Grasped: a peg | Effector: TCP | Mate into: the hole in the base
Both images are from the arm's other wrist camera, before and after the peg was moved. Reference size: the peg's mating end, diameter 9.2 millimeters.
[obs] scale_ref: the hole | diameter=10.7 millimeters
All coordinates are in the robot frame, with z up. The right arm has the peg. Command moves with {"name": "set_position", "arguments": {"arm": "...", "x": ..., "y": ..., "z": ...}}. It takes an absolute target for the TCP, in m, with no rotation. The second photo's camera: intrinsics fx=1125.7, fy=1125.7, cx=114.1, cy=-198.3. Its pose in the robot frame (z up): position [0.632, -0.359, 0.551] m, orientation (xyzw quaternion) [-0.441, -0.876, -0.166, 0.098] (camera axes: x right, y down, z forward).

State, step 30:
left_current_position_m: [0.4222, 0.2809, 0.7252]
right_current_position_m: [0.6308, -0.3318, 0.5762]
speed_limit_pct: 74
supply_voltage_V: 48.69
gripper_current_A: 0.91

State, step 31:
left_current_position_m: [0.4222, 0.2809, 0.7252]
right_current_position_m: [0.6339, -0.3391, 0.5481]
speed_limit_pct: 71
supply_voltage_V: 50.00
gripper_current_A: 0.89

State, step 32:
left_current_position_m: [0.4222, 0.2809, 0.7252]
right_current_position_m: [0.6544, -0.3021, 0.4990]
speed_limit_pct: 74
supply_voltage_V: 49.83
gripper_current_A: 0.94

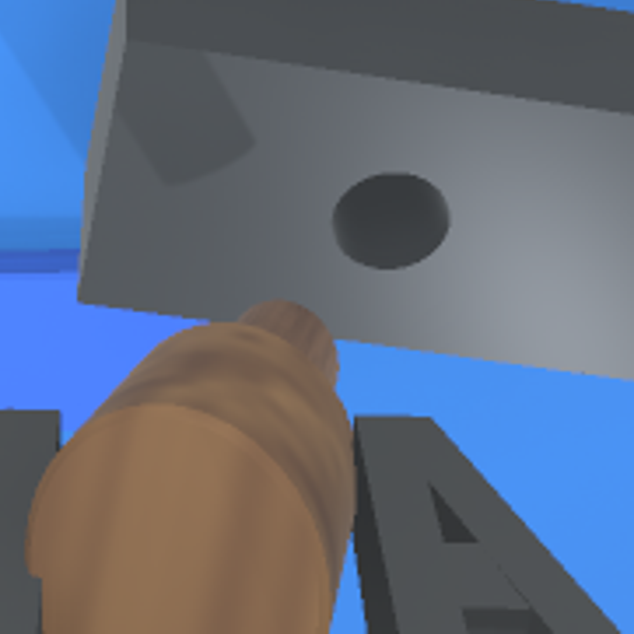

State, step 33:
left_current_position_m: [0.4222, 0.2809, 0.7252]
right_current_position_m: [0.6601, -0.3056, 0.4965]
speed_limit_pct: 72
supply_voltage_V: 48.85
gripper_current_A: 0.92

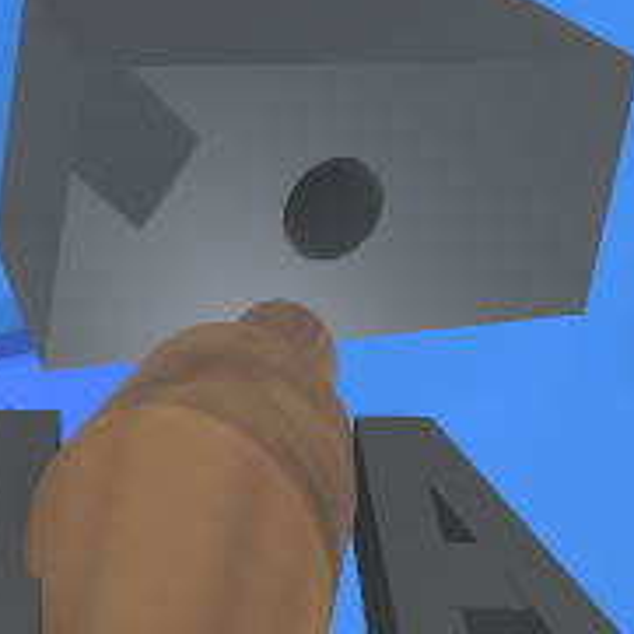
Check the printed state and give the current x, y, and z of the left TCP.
[0.4222, 0.2809, 0.7252]

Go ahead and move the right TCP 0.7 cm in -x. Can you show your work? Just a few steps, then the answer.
Now at [0.6601, -0.3056, 0.4965]
Move by [-0.0070, 0.0000, 0.0000]
x: 0.6601 - 0.0070 = 0.6531
y: -0.3056 + 0.0000 = -0.3056
z: 0.4965 + 0.0000 = 0.4965
Final answer: {"name": "set_position", "arguments": {"arm": "right", "x": 0.6531, "y": -0.3056, "z": 0.4965}}

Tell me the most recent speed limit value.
72%
